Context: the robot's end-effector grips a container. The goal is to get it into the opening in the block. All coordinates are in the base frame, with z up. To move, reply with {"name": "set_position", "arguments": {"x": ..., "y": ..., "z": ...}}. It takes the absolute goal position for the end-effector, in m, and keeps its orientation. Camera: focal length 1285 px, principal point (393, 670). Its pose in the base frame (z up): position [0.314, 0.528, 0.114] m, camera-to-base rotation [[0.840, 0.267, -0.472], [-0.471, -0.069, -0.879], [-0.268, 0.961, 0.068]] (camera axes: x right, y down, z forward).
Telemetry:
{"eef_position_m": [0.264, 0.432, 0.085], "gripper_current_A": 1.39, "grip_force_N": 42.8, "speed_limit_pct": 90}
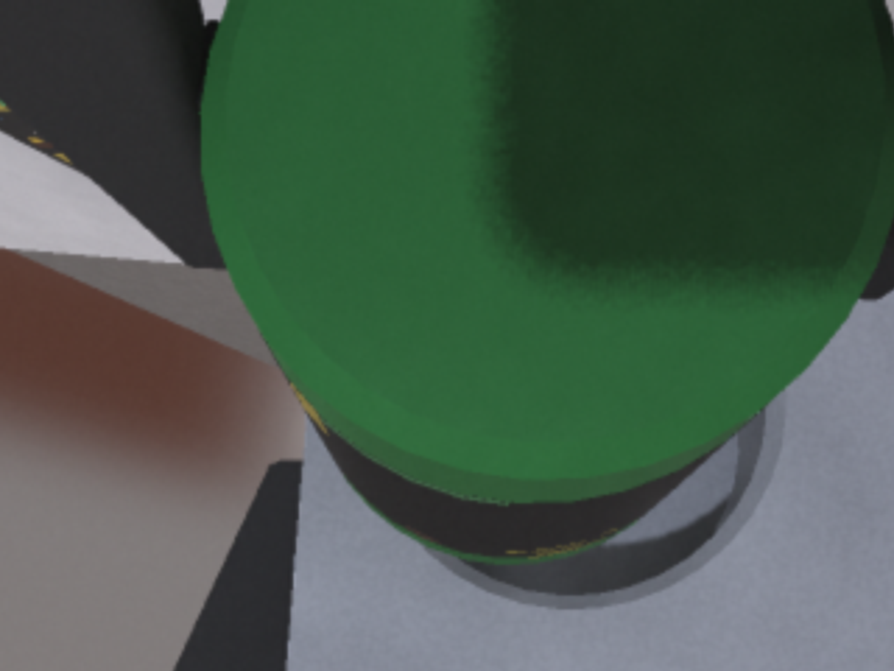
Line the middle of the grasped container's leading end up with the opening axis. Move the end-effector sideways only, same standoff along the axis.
{"name": "set_position", "arguments": {"x": 0.271, "y": 0.429, "z": 0.083}}
